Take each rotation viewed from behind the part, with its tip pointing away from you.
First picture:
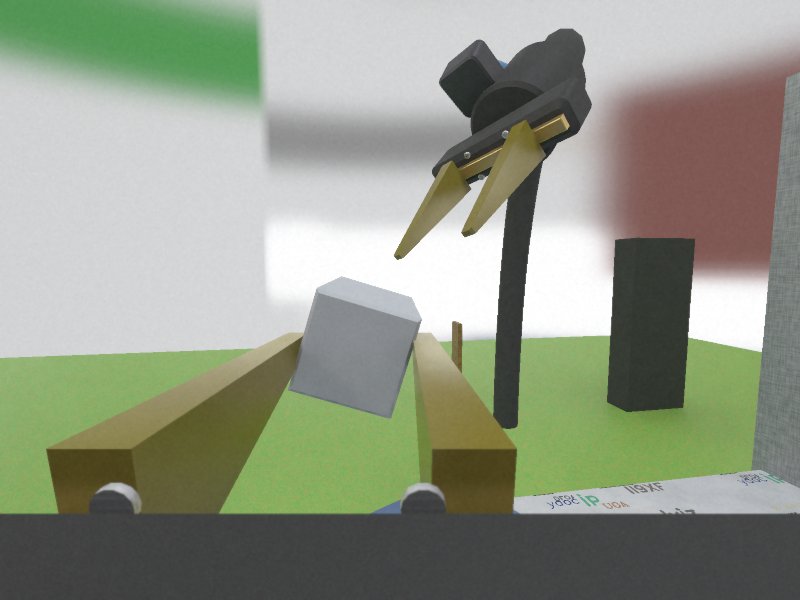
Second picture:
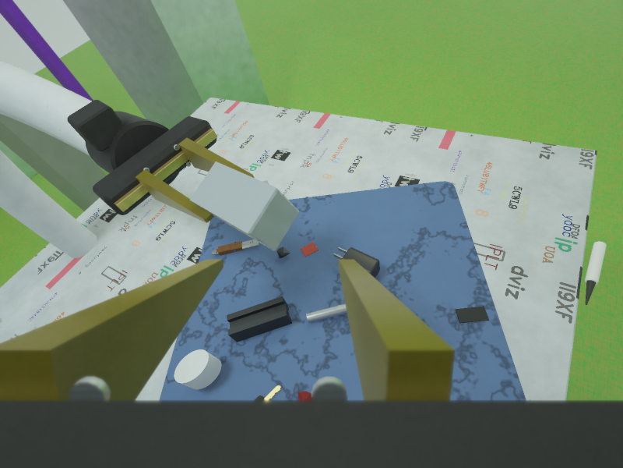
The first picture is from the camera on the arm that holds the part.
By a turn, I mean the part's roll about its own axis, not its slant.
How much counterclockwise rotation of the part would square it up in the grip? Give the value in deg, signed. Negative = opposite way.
+17
